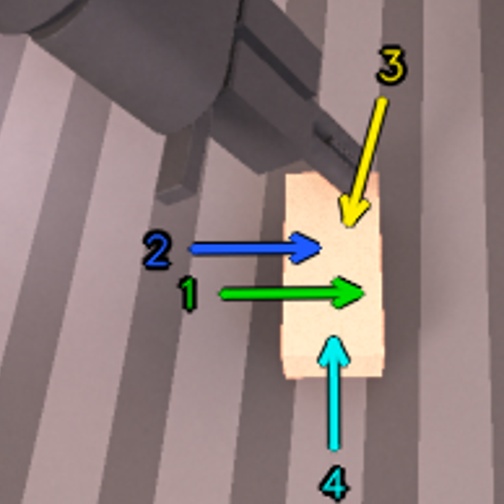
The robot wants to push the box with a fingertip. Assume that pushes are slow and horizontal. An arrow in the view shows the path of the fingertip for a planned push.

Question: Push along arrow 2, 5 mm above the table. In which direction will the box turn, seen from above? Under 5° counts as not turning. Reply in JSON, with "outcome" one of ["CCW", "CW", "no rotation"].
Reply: {"outcome": "CW"}
